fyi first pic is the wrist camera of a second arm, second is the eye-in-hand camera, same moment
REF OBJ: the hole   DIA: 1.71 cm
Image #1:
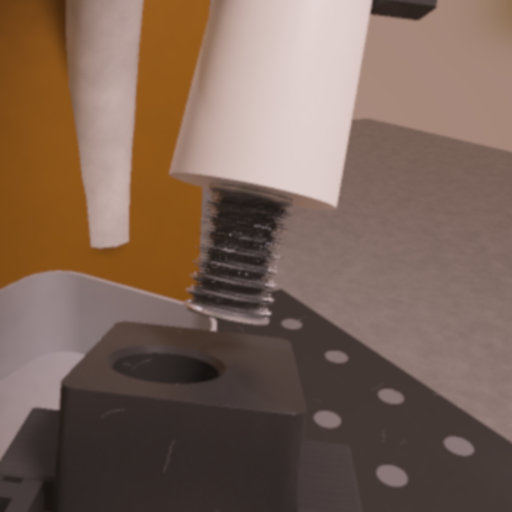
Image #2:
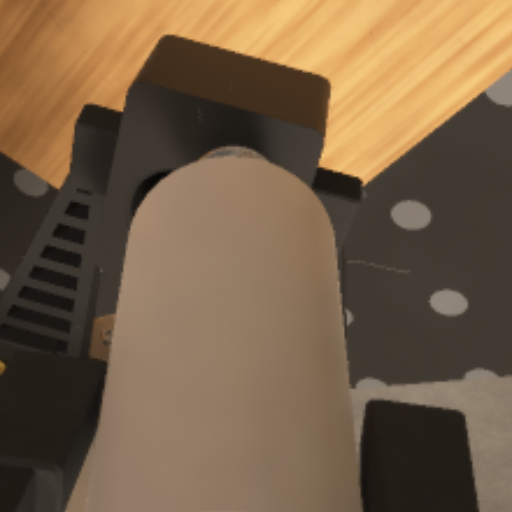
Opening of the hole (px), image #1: (166, 362)
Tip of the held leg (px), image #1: (225, 315)
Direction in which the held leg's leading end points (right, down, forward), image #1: [-0.21, 0.98, 0.02]
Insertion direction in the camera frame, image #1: [-0.09, 0.99, 0.12]
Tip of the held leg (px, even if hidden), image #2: (233, 187)
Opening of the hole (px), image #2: (176, 216)
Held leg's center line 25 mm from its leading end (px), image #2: (231, 261)
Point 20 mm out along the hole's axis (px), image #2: (151, 280)
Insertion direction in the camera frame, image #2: [0.12, -0.37, 0.92]
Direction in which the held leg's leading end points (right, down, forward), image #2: [-0.01, -0.30, 0.95]
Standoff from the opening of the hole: 5.9 mm
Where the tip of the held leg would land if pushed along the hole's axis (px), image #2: (238, 171)
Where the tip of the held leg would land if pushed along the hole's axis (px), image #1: (222, 348)

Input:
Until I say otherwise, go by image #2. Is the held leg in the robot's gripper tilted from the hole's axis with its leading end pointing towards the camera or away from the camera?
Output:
Away

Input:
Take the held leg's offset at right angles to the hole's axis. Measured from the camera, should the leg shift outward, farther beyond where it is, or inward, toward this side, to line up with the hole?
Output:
Outward

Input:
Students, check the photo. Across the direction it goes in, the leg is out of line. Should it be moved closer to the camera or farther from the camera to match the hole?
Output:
Farther

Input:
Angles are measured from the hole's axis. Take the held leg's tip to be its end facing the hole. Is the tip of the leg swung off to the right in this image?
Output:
No.

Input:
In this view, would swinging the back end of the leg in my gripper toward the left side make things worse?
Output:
No

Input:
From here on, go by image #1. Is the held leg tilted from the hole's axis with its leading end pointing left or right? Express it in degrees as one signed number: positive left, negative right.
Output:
7
